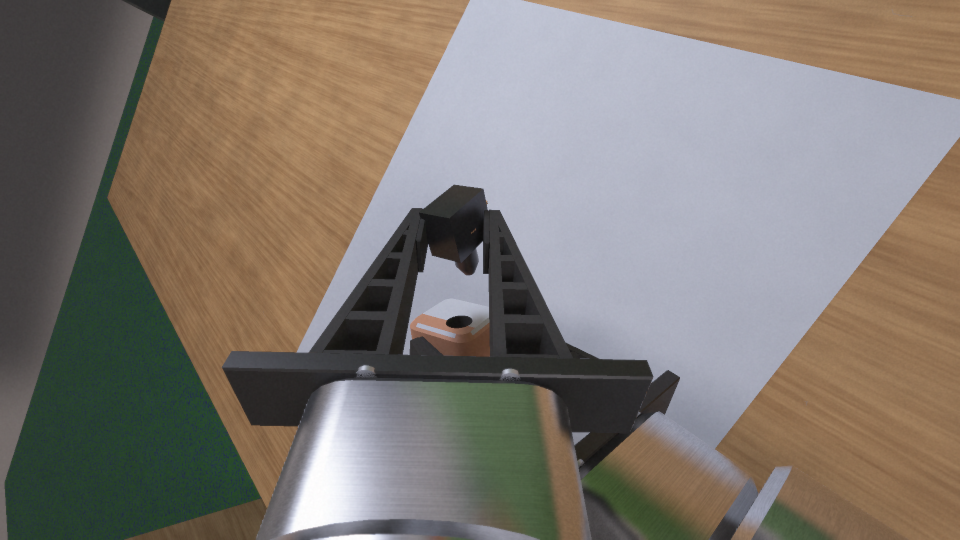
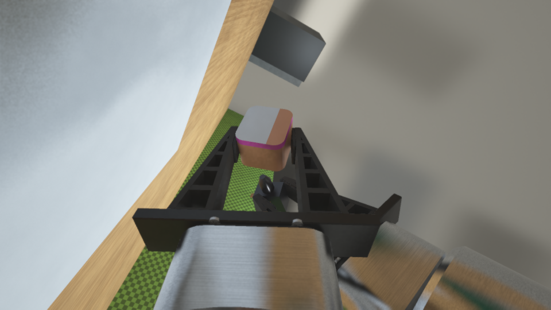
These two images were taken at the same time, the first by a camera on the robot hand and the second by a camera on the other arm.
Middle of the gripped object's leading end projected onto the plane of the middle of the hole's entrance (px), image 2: (260, 159)
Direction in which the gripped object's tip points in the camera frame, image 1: [0.18, 0.80, 0.58]
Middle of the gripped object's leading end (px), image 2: (262, 176)
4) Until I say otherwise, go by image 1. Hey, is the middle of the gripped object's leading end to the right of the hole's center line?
Yes
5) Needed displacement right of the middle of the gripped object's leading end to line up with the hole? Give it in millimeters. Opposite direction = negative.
-6.8
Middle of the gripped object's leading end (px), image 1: (469, 271)
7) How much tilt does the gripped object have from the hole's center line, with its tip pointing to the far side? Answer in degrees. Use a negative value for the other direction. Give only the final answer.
15
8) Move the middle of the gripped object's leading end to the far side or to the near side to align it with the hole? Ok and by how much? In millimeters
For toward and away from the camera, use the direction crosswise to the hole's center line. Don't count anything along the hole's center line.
Near side, 4.9 mm
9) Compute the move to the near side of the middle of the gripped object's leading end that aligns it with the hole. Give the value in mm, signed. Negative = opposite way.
4.9
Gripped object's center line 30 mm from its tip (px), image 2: (273, 200)
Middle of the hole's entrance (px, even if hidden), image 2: (271, 159)
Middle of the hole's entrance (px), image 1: (459, 321)
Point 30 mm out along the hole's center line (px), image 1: (452, 257)
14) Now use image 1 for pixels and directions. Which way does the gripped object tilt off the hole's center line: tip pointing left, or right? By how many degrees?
Right, 7°
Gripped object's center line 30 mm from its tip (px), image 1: (454, 212)
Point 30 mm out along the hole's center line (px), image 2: (273, 182)
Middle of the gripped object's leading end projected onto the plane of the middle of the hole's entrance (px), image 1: (473, 315)
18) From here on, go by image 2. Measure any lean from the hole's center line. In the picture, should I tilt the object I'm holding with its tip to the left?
No
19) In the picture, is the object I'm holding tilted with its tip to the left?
Yes
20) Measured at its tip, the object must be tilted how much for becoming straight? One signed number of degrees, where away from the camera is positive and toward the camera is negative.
-10°
